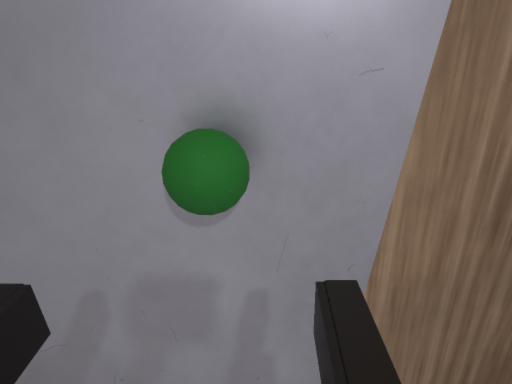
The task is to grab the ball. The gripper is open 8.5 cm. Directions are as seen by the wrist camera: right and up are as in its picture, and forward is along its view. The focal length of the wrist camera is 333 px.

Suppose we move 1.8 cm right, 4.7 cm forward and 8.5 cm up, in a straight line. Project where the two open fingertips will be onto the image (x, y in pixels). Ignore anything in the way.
(148, 86) and (337, 79)

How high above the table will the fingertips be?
4.3 cm

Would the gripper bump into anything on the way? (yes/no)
no

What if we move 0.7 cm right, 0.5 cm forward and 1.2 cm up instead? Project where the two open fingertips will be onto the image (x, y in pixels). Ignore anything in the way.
(73, 268) and (332, 265)

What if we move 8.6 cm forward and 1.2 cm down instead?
(138, 276) and (287, 275)

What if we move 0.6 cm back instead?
(28, 316) and (318, 315)
